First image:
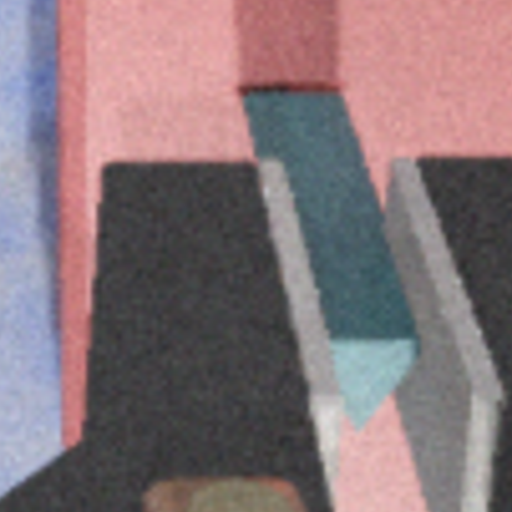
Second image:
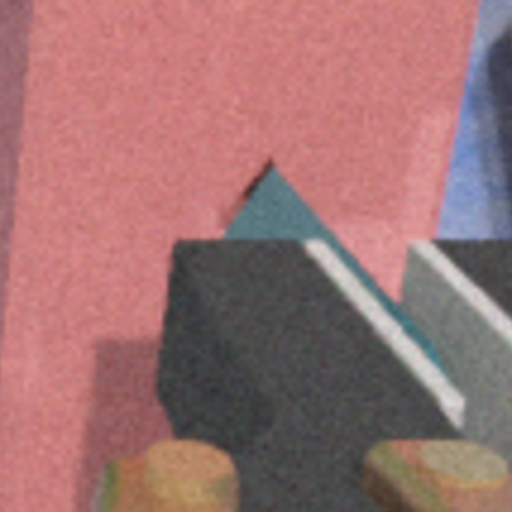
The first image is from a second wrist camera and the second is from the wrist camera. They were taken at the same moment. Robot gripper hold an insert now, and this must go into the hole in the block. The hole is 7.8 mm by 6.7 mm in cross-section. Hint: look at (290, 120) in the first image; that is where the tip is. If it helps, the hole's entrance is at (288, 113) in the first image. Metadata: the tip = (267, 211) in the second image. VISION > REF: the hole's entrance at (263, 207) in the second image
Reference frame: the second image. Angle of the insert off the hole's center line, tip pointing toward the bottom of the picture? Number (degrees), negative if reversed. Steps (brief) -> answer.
Tip at (267, 211)
10 mm back along its center line: (308, 260)
If it were straight, that would be at (308, 260)
The difference has a component of 0.0 px toward the top of the picture
At about 11.45 px/mm, that's 0.0 / 11.45 = 0.0 mm
Its rear end leans asin(0.0 / 10) = 0° that way
Final answer: 0
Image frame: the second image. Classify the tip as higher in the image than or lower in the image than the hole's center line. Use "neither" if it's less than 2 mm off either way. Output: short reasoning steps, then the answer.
Tip at (267, 211), hole at (263, 207)
Gap along the axis ≈ 1.1 mm
Pushed straight in, it lands at (263, 206)
Its miss has a component of 0.6 px toward the top of the picture
Scale that way ≈ 10.84 px/mm
Offset = 0.6 / 10.84 = 0.1 mm
Final answer: neither
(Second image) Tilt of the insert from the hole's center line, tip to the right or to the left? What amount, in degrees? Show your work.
Tip at (267, 211)
10 mm back along its center line: (308, 260)
If it were straight, that would be at (308, 260)
The difference has a component of 0.0 px to the left
At about 12.42 px/mm, that's 0.0 / 12.42 = 0.0 mm
Its rear end leans asin(0.0 / 10) = 0° that way
Final answer: 0°
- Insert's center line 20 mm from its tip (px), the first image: (330, 260)
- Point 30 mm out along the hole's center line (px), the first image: (351, 336)
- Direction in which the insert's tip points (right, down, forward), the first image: [0.01, -0.43, 0.90]
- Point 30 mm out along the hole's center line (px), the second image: (400, 371)
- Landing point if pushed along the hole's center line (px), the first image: (288, 114)
